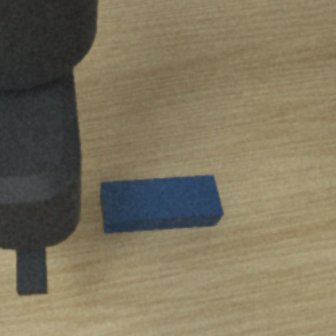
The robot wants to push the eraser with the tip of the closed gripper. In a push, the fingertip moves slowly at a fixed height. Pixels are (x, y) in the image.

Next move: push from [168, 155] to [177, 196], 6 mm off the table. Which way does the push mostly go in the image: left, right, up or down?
down

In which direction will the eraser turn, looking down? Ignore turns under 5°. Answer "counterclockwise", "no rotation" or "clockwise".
clockwise
